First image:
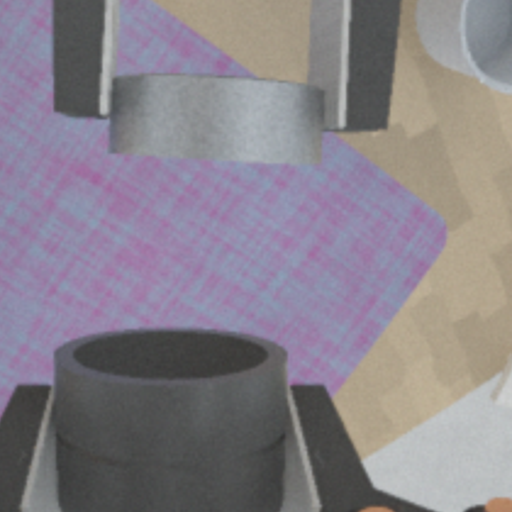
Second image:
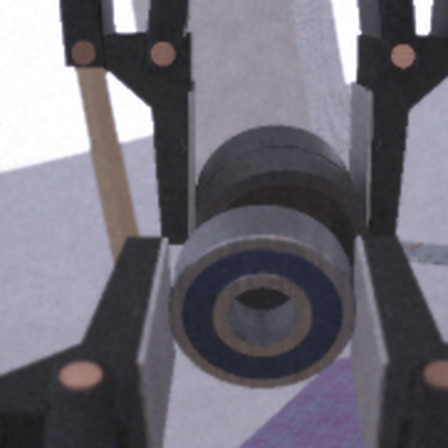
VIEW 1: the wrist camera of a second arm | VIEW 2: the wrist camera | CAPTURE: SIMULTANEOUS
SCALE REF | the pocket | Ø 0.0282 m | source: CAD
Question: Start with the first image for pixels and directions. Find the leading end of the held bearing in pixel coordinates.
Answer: [214, 158]

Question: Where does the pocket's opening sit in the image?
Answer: [170, 352]

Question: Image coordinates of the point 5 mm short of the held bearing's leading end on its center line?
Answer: [216, 119]

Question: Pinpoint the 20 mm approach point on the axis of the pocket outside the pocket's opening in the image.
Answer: [170, 215]

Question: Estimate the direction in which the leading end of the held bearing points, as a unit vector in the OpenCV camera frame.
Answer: [-0.06, 1.00, 0.03]

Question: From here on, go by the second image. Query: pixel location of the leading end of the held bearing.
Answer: [262, 283]

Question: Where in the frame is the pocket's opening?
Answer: [282, 250]

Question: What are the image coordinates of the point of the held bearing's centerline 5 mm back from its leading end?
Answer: [262, 300]

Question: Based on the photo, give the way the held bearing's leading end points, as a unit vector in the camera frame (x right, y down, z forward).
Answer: [-0.01, -0.25, 0.97]

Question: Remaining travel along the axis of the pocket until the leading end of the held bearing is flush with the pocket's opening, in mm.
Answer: 28 mm

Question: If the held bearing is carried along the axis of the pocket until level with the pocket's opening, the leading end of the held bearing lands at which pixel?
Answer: [253, 203]

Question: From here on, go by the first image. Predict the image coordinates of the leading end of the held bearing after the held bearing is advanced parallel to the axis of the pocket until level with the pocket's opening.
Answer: [213, 371]

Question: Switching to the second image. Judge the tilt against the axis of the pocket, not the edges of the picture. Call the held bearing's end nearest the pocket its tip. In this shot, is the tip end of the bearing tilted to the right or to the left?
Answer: It's tilted to the right.

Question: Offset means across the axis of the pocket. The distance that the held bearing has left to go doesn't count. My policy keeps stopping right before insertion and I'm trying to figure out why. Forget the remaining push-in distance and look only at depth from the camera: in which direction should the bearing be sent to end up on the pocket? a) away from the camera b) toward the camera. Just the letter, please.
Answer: a

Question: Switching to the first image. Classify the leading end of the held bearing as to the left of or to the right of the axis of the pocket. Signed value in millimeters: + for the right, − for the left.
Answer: 6

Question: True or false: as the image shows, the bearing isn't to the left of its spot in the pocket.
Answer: True
